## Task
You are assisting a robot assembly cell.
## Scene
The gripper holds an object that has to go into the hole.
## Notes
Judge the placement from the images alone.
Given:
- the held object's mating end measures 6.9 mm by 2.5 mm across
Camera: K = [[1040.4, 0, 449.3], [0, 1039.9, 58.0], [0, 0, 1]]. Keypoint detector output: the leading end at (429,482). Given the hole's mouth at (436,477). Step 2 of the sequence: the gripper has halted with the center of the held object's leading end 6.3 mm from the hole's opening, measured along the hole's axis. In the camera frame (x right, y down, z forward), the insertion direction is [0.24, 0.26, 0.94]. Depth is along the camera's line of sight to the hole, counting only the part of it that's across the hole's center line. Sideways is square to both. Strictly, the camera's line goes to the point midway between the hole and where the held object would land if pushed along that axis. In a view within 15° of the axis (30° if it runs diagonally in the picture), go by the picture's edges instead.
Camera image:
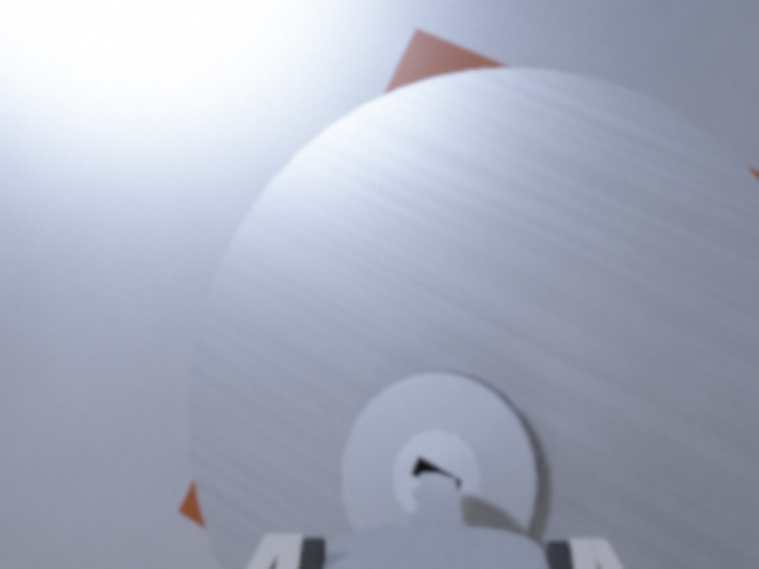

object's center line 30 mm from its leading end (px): (434,554)
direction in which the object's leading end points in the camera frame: [-0.04, 0.14, 0.99]
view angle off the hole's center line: 16 degrees
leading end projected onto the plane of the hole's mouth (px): (440,477)
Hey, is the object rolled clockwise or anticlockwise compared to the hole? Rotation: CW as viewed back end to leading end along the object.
anticlockwise
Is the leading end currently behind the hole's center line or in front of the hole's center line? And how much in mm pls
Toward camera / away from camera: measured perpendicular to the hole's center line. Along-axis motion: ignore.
in front, 1 mm
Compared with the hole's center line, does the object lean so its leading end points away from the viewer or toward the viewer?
away
